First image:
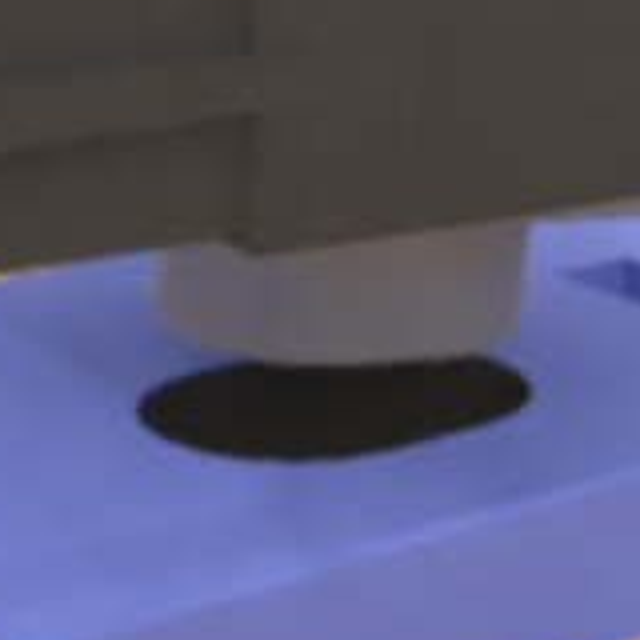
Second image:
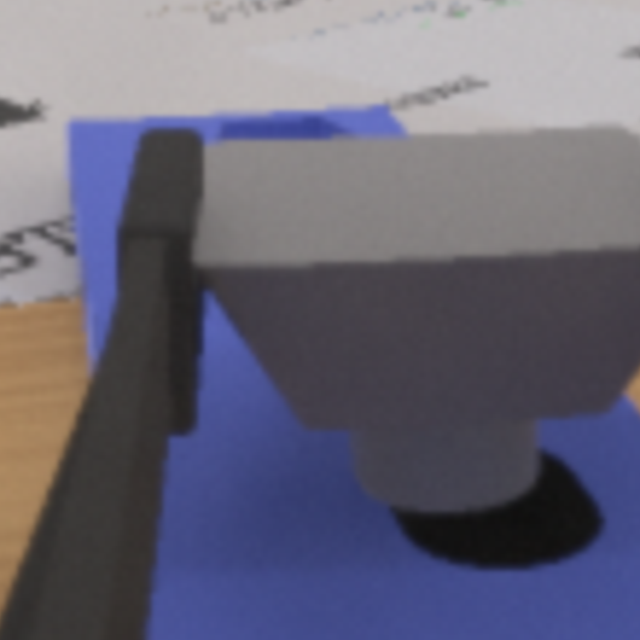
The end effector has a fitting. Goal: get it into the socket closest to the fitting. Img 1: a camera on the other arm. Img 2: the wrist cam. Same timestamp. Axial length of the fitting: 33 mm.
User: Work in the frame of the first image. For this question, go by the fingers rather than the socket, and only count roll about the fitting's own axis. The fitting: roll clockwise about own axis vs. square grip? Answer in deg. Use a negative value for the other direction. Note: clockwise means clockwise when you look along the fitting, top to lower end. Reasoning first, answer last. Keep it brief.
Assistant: Across its lower end, its midline runs from (175, 336) to (484, 316)
Square in the fingers, that would run from (175, 336) to (484, 316)
So it's rolled about 0°
=> 0
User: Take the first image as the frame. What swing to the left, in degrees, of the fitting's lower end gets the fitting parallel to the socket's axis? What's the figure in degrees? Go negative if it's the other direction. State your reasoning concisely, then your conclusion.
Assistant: Lower end at (334, 326)
10 mm back along its center line: (347, 197)
If it were straight, that would be at (337, 198)
The difference has a component of 9.7 px to the right
At about 13.37 px/mm, that's 9.7 / 13.37 = 0.7 mm
Its top leans asin(0.7 / 10) = 4° that way, so its lower end points to the left
=> -4
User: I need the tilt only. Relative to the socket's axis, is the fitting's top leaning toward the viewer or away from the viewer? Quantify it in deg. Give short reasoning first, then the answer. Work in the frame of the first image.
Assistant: If it were straight, the fitting would be seen about 72° from end-on
It's seen about 76° from end-on
Its top leans 76 - 72 = 4° away from the viewer, so its lower end points toward the viewer
=> away, 4 degrees
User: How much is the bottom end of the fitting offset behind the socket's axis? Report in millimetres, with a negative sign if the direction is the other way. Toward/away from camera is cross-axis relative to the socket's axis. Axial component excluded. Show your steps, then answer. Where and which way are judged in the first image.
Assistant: The first image: lower end at (334, 326), socket at (335, 398)
The second image: lower end at (442, 462), socket at (490, 500)
Let g be the gap along the axis, d the offset away from the first image's camera, and s the offset to the right in the first image
s ≈ -0.2 mm
In the first image it looks 5.4 mm out along the axis: 0.95 g + 0.33 d = 5.4
In the second image it looks -5.6 mm across the axis (right is positive): -0.92 d + 0.4 s = -5.6
Solving: g = 3.6 mm, d = 6.0 mm
=> +6.0
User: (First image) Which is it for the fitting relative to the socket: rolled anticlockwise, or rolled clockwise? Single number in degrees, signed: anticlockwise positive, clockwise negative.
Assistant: -8
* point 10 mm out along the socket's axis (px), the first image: (338, 268)
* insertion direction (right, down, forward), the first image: [0.00, 0.93, 0.38]
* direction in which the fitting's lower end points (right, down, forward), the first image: [-0.08, 0.94, 0.32]
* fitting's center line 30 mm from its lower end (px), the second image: (440, 212)
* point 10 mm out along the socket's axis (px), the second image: (493, 423)
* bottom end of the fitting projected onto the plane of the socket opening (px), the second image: (441, 490)
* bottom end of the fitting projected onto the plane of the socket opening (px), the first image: (333, 372)
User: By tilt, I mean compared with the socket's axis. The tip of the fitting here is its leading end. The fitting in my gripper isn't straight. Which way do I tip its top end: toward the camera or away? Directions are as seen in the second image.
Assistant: Toward the camera.
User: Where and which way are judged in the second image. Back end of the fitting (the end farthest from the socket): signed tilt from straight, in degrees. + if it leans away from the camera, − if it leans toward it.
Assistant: 5°
